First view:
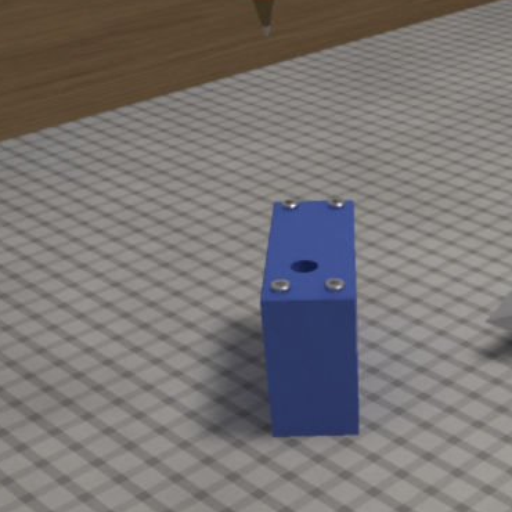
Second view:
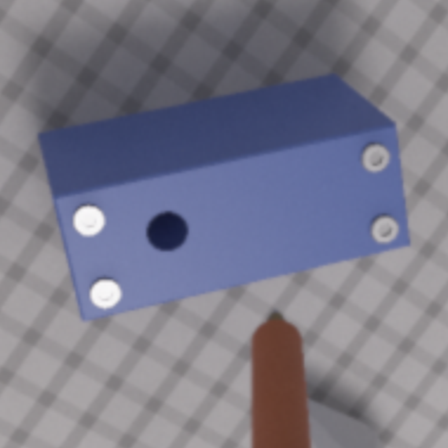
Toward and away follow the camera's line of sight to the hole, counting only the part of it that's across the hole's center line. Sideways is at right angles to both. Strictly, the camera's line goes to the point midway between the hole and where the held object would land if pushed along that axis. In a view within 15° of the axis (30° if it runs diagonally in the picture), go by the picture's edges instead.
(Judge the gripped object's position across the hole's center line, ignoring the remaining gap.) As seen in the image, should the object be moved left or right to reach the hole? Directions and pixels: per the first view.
Right
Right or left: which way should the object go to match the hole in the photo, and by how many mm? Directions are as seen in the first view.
Right, 5.7 mm
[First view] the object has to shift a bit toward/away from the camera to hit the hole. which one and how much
toward, 8.8 mm
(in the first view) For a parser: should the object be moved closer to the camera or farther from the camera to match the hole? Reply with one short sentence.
It should be moved closer to the camera.
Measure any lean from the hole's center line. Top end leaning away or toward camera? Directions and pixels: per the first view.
toward
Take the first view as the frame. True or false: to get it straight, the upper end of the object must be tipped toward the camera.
False
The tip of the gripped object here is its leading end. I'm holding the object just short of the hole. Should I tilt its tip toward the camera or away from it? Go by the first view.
Toward the camera.
